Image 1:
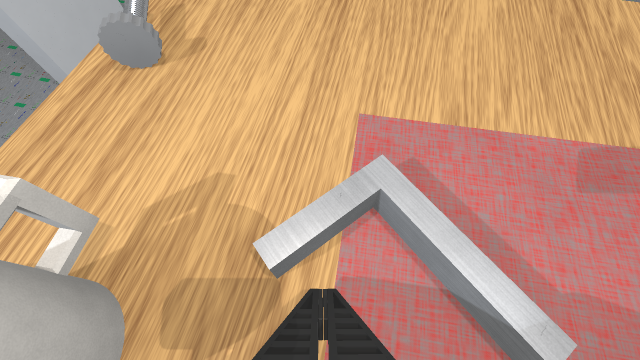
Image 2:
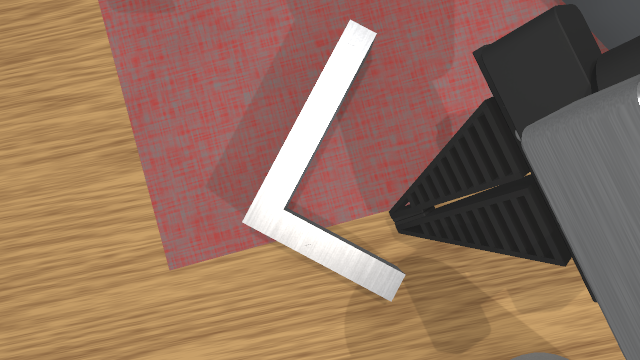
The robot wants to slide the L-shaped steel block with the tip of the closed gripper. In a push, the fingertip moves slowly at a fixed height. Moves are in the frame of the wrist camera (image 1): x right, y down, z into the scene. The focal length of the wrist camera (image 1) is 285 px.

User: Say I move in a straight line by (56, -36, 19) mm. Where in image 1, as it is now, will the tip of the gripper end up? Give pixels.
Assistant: (428, 214)

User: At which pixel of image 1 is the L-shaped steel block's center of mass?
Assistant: (395, 240)

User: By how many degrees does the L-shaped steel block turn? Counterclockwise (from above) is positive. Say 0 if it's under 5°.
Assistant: 0

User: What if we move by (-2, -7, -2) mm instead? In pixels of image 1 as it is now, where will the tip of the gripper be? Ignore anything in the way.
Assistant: (318, 284)

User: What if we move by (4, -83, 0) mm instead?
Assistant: (331, 119)

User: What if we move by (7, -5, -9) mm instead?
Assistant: (338, 296)
